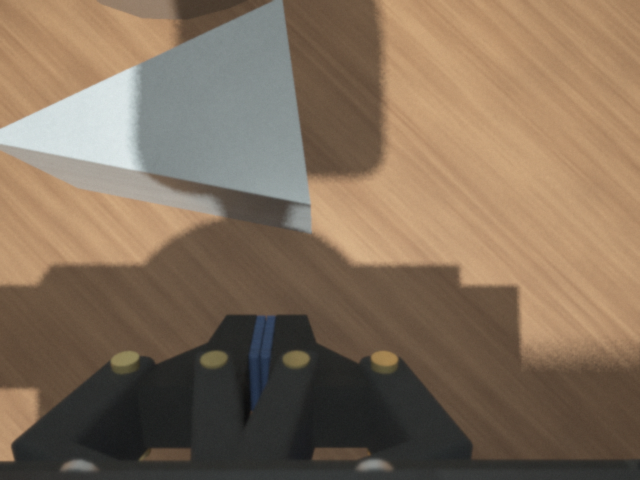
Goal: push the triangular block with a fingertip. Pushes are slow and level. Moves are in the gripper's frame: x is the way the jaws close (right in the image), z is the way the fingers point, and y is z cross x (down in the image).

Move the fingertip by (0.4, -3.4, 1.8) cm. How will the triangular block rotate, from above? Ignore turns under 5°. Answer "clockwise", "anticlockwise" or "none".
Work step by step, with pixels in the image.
The push goes from (267, 341) to (286, 166).
In the image, it goes mostly up.
The center of mass is at (212, 145). Projected to the push's height, it's at (209, 140).
The push's line passes right of the center of mass.
Pushing up, right of the center of mass, turns it counterclockwise.
Answer: anticlockwise

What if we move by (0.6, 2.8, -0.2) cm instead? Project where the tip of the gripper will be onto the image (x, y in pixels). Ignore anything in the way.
(294, 452)
